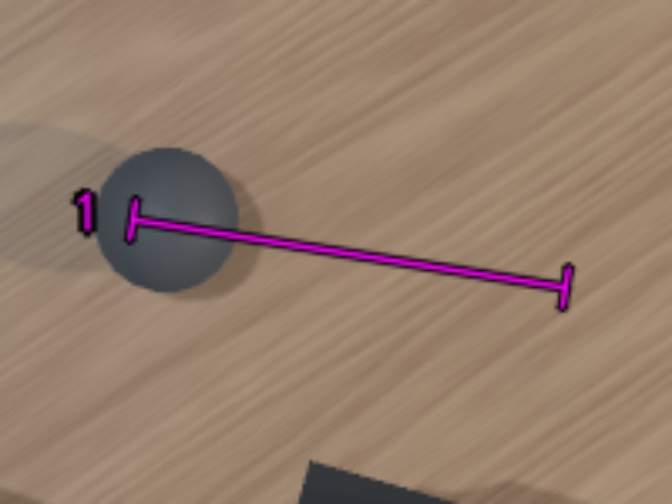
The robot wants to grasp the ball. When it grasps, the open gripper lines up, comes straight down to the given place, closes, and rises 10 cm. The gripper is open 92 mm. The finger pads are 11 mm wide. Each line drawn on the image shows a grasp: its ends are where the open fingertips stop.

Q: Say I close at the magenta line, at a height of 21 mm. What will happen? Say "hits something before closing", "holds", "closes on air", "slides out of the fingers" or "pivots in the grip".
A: hits something before closing
